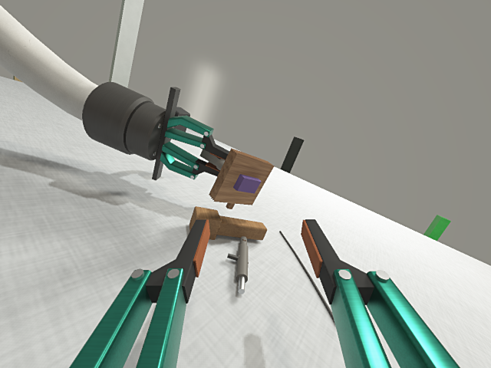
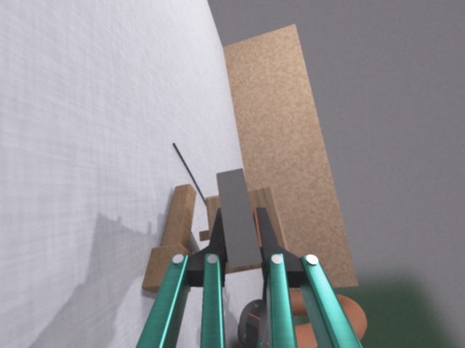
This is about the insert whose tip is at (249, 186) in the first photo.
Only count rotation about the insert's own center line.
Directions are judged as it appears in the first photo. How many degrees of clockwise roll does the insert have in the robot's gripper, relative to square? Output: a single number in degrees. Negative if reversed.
10
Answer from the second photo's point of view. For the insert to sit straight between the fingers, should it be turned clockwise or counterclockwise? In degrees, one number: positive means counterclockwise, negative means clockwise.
-10
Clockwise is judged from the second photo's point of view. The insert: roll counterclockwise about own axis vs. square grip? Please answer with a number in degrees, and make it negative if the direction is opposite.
10
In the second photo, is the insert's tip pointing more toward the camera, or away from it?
Away
